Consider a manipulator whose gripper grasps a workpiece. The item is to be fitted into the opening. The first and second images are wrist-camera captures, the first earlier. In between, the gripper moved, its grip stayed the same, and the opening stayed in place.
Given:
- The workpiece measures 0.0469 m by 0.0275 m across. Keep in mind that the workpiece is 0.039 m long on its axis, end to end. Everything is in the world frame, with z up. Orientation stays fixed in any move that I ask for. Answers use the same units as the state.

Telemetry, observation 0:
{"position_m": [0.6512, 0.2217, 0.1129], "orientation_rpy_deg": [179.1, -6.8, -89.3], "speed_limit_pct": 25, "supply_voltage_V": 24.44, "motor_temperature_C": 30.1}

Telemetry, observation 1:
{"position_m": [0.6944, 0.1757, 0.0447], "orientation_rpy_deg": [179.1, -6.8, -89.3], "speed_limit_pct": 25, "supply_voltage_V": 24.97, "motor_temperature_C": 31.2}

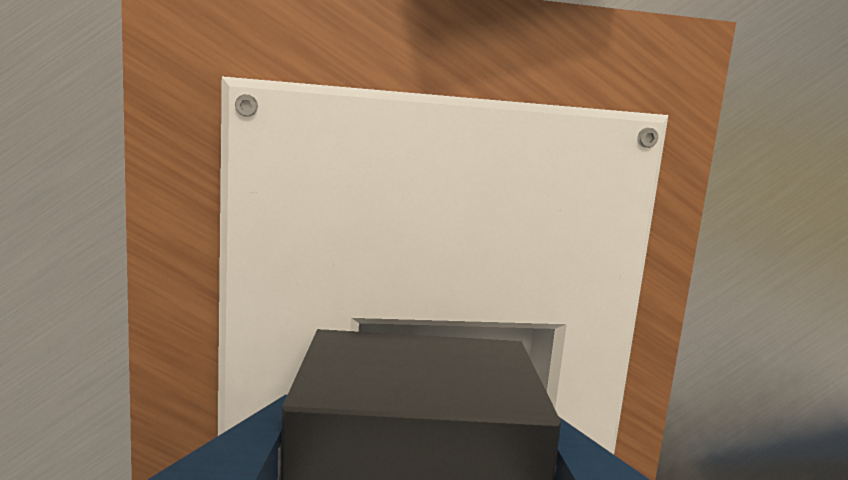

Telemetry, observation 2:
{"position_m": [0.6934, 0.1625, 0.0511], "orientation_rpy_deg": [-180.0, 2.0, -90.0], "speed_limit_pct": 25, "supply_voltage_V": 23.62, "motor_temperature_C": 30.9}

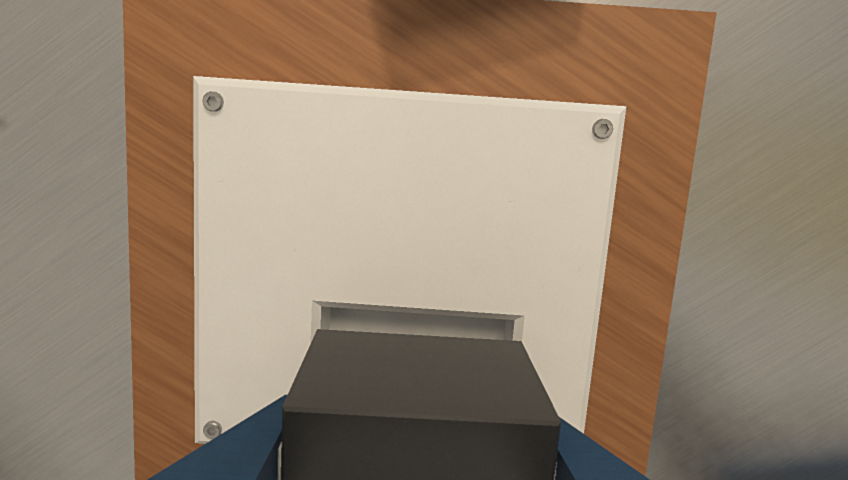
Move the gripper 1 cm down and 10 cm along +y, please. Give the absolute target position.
[0.6934, 0.2625, 0.0411]
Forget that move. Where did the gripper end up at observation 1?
[0.6944, 0.1757, 0.0447]
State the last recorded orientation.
[-180.0, 2.0, -90.0]
